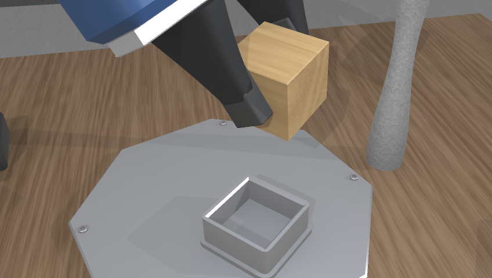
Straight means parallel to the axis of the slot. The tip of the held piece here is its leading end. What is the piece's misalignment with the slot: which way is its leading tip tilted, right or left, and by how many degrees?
Right, 3 degrees

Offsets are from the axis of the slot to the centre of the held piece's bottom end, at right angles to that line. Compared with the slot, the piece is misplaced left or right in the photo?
Right

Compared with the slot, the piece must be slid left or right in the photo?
Left

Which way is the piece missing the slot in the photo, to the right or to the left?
It's missing it to the right.

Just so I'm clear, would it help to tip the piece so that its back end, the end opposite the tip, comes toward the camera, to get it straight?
No

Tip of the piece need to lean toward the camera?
Yes

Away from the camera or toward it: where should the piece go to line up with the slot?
Toward it

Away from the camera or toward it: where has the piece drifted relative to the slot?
Away from it

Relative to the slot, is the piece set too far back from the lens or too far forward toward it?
Too far back from the lens, 15.3 mm.
